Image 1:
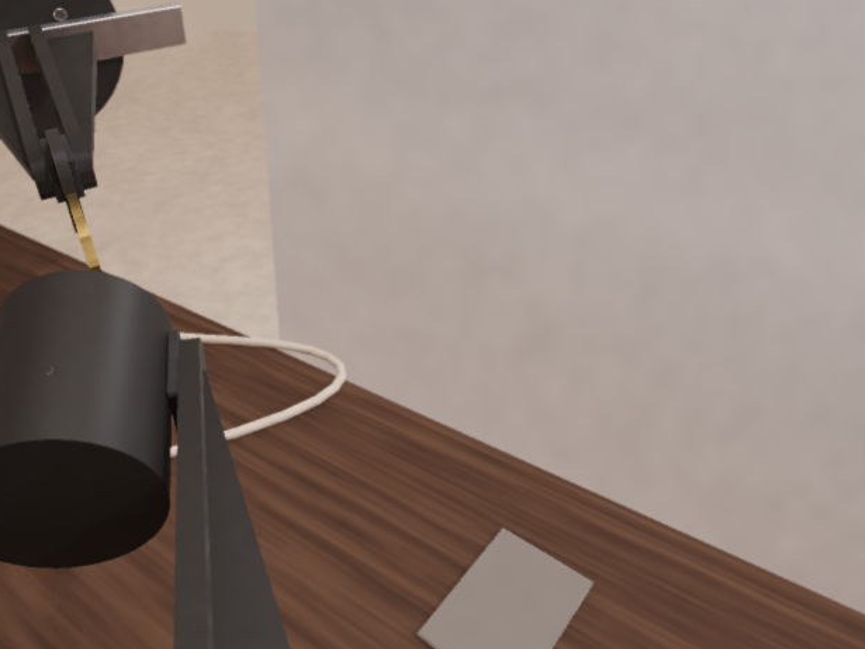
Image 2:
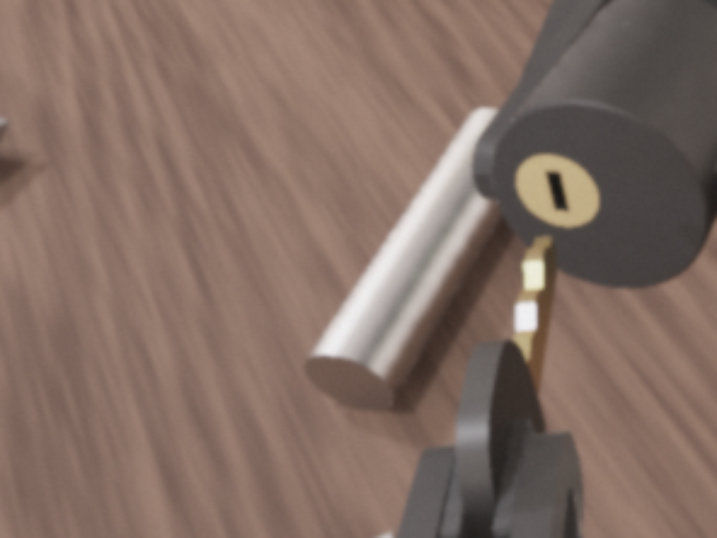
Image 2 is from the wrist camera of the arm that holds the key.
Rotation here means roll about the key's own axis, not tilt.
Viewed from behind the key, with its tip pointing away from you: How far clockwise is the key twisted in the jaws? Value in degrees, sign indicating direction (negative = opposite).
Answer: 0
